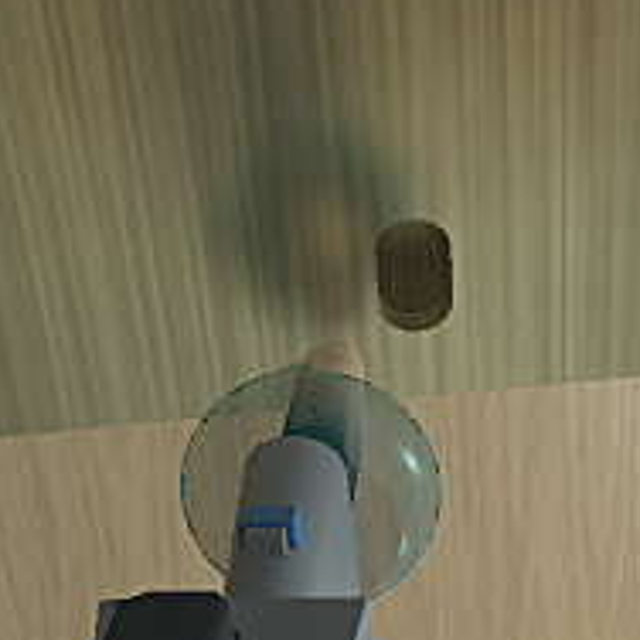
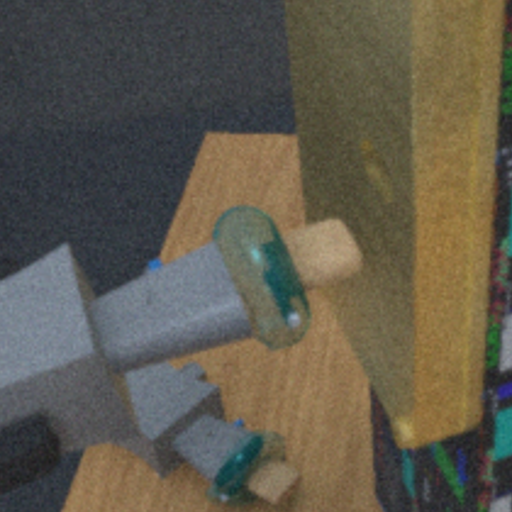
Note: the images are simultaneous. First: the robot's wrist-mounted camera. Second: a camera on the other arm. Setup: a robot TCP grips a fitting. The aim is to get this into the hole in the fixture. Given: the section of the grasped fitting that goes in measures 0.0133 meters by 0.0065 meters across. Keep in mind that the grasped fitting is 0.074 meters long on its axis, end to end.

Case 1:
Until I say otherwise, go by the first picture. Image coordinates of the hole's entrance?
[414, 276]

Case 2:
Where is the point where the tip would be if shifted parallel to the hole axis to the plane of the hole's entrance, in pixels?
[337, 337]

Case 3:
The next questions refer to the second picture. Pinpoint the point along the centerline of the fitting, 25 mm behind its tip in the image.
[215, 294]

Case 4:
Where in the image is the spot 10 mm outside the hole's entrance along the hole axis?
[323, 181]

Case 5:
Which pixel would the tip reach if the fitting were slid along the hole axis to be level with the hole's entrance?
[392, 231]

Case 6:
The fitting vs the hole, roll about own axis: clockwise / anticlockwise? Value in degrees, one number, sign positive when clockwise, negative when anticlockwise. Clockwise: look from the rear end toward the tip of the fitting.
-1

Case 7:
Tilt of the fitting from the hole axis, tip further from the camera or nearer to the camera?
nearer

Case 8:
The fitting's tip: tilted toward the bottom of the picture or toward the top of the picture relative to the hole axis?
up

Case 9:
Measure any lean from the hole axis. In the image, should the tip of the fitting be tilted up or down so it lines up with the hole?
down

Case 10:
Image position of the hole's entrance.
[376, 170]

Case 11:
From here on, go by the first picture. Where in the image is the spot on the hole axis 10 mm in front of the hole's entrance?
[420, 330]

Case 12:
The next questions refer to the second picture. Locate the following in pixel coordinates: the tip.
[350, 242]

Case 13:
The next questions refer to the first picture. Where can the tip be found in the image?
[337, 383]

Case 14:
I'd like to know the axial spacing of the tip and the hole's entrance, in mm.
8.2
